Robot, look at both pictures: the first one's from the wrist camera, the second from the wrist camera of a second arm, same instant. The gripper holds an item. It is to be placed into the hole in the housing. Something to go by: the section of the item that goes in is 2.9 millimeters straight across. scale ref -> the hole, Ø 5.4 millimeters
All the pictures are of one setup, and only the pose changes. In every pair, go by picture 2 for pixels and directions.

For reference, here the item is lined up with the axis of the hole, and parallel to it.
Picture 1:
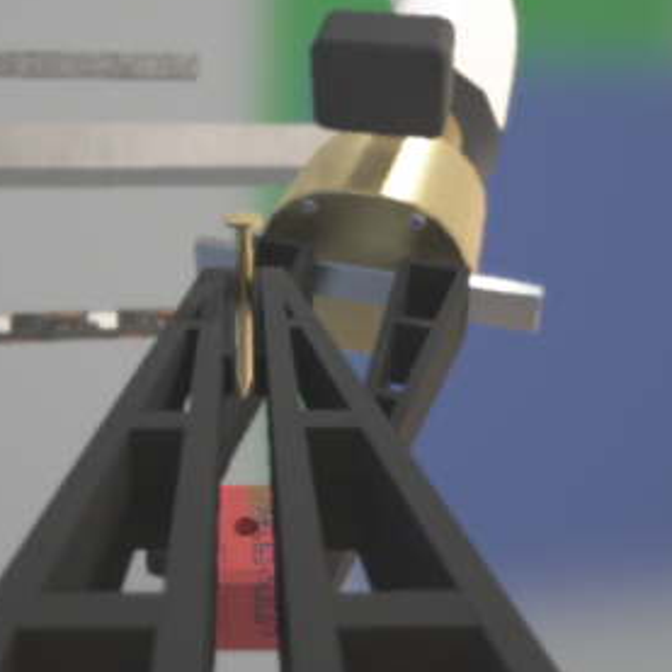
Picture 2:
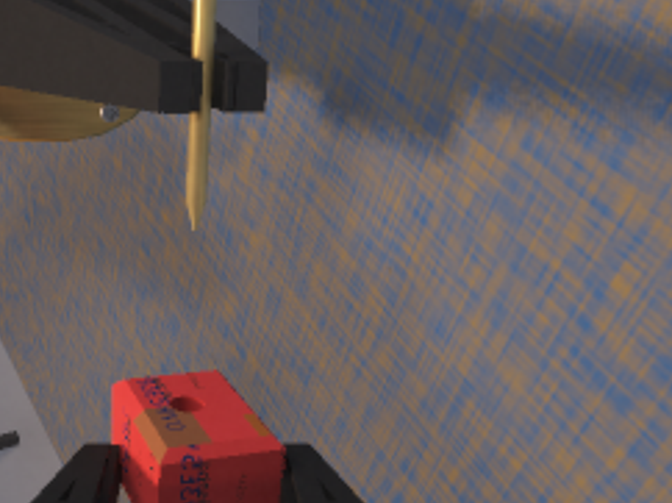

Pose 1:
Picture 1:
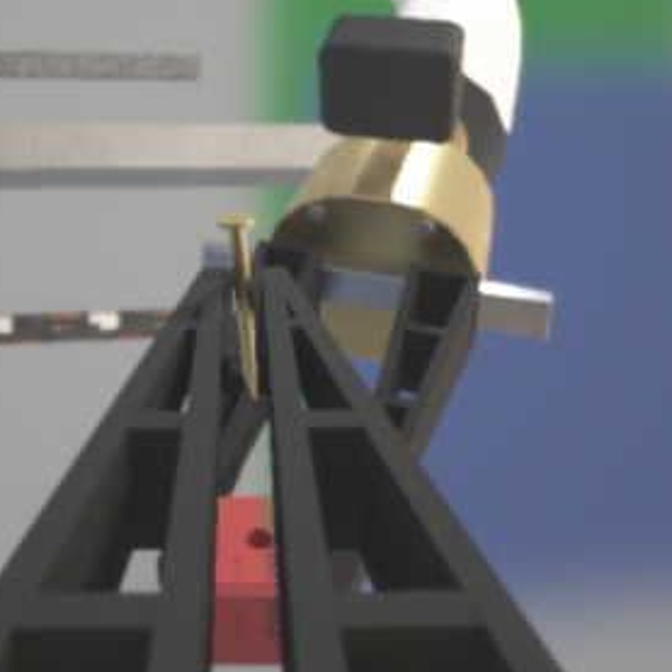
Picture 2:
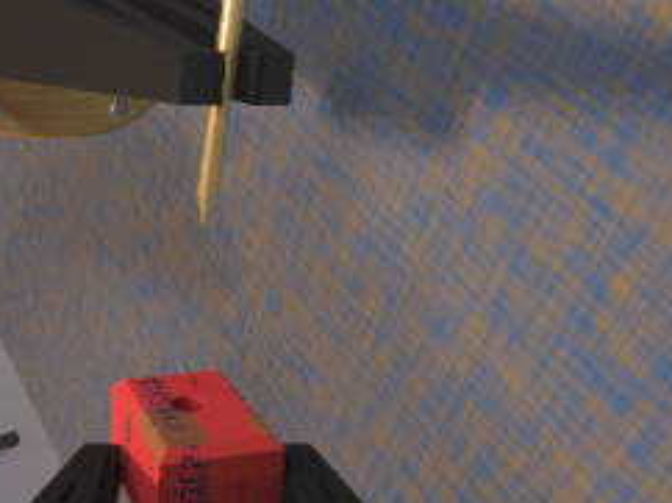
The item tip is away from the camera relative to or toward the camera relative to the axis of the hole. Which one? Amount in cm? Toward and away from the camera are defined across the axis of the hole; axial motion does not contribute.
Toward, 0.15 cm
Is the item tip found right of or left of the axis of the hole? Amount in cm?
Right, 0.12 cm
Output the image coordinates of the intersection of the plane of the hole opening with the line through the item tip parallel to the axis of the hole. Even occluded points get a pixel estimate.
(194, 408)

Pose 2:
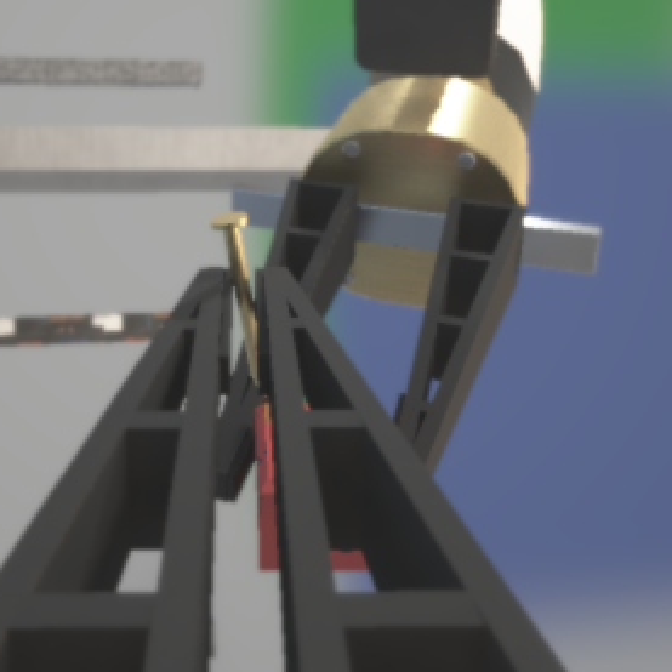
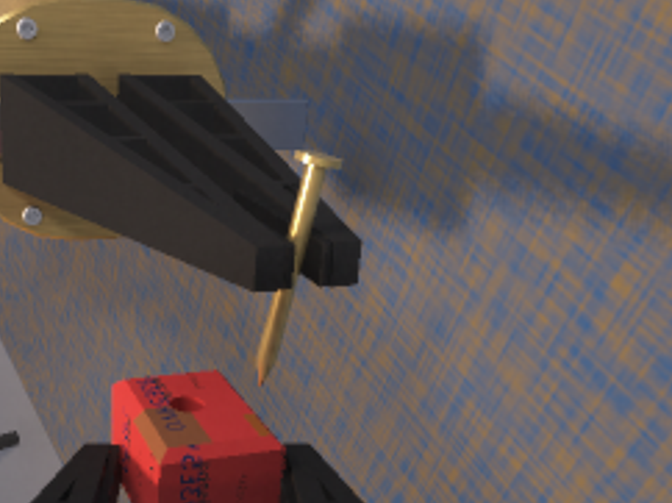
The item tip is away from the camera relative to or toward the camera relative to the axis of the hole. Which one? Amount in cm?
Toward, 0.25 cm
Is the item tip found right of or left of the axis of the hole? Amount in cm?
Right, 1.06 cm
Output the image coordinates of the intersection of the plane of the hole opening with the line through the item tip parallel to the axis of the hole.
(257, 416)

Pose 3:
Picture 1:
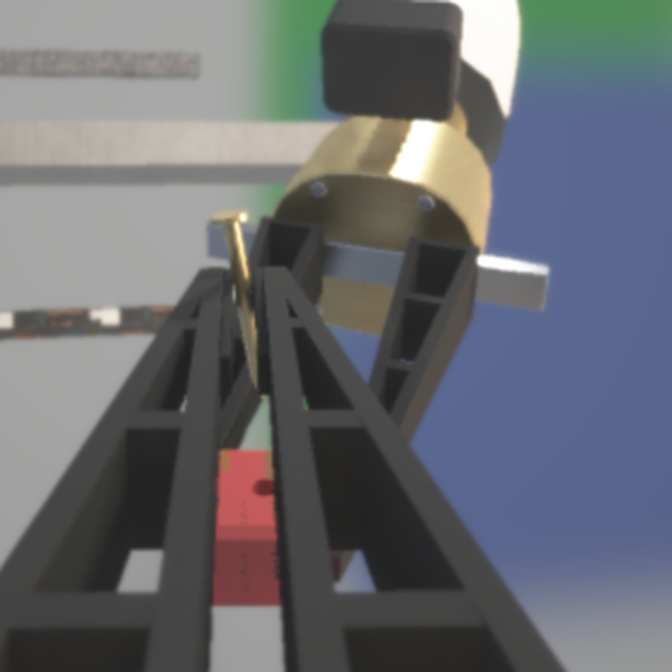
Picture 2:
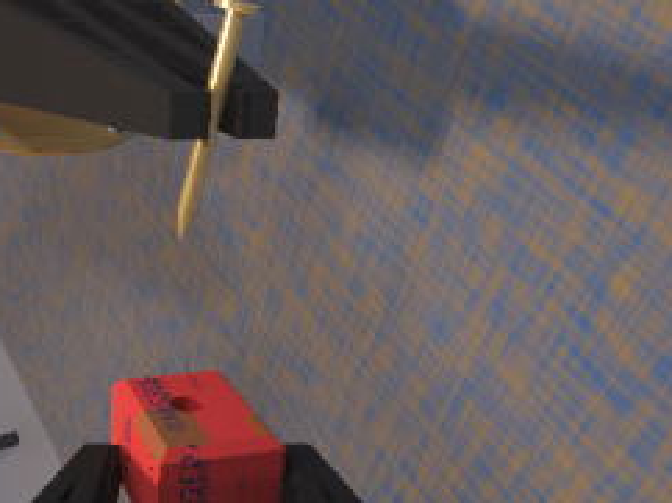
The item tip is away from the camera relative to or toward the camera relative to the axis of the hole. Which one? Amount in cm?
Away, 0.71 cm
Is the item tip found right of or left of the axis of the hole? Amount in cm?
Left, 0.20 cm
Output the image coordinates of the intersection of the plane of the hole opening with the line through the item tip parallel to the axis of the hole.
(174, 383)
